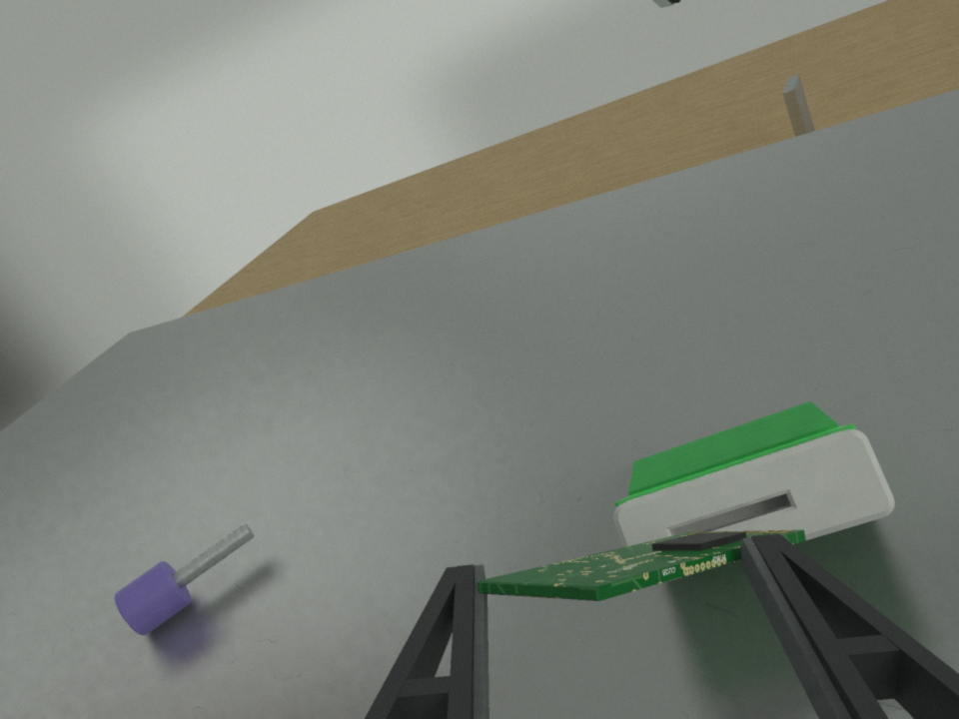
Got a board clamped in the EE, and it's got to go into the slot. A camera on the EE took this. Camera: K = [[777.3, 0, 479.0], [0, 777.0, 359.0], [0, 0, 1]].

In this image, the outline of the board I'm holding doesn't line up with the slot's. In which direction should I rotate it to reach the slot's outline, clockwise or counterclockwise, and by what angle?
Counterclockwise, 13°.
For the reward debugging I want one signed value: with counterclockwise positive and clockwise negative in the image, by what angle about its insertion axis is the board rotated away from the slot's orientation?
-13°
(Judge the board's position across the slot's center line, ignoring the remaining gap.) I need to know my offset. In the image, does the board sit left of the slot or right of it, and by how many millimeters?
Right of it, 2 mm
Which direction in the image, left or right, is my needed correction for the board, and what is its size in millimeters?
Left, 2 mm
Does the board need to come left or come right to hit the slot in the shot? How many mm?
Left, 2 mm
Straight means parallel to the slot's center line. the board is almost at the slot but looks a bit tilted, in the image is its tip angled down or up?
its tip is angled up.
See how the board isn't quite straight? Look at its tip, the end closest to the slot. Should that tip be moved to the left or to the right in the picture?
Left
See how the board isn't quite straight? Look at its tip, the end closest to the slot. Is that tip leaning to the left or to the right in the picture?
Right
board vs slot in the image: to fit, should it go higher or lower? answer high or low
high
